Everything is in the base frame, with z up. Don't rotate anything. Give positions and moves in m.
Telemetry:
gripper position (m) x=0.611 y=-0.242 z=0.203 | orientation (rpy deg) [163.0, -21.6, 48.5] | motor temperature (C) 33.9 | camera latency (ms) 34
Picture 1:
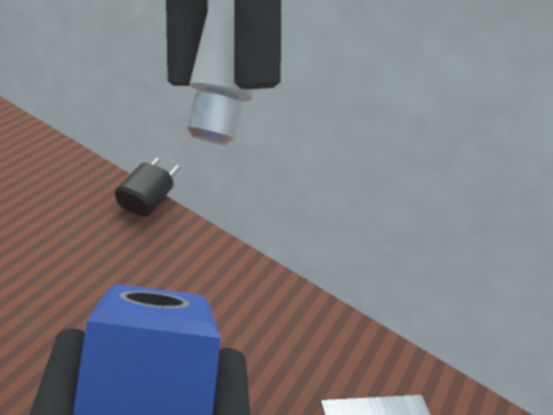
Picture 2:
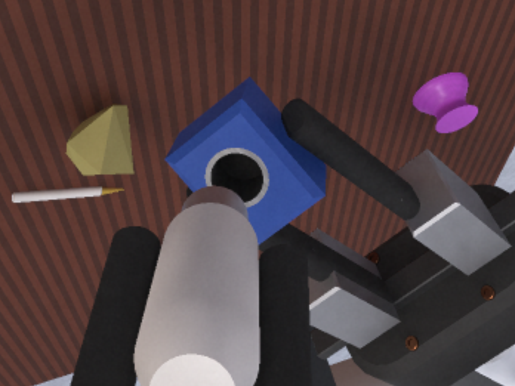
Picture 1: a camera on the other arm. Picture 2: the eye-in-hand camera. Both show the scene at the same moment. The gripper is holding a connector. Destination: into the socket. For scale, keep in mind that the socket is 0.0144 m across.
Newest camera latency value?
34 ms
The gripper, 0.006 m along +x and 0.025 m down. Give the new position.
x=0.617 y=-0.242 z=0.178
